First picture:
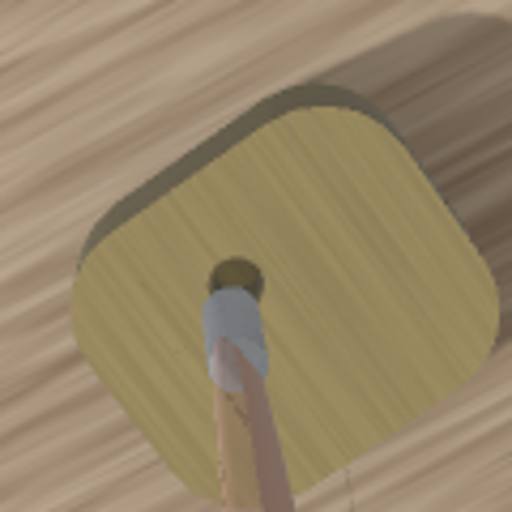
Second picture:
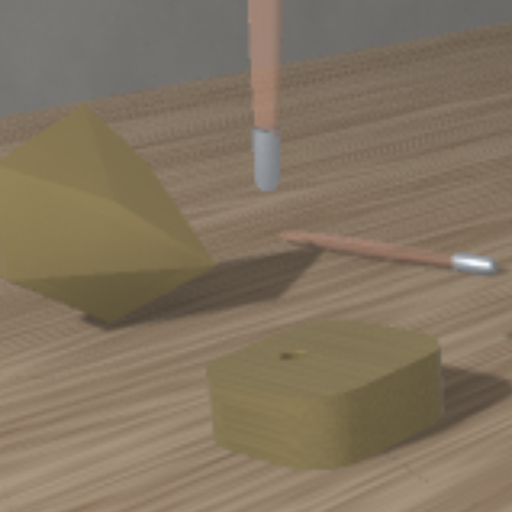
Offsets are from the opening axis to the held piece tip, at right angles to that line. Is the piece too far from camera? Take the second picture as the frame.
Yes
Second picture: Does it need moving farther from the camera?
No.
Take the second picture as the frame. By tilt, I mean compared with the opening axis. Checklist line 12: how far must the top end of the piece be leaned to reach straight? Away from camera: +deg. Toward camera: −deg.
9°
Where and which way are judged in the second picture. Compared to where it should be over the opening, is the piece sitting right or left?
left
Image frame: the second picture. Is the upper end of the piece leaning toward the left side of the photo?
No
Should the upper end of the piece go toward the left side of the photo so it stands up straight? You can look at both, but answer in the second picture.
Yes
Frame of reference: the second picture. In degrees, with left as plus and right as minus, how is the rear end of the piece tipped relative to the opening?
-5°
